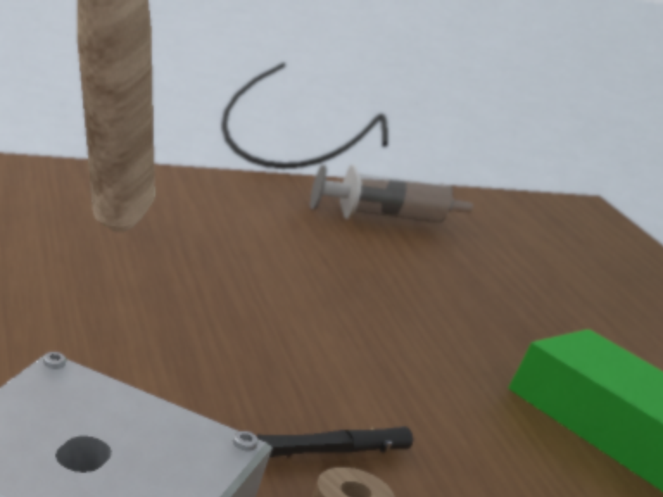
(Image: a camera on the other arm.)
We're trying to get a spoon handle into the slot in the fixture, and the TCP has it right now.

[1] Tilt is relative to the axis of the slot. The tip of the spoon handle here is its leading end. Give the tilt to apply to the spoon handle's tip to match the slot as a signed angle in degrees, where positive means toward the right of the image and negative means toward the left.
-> -10°
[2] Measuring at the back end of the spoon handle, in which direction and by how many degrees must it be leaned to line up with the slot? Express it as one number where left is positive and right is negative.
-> -10°
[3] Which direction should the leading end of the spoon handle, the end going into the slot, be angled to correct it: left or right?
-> left
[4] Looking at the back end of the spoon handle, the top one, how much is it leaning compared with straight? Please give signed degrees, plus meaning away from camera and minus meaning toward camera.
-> -21°
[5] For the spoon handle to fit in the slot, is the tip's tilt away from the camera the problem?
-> Yes
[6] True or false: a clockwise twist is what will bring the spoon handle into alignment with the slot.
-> False
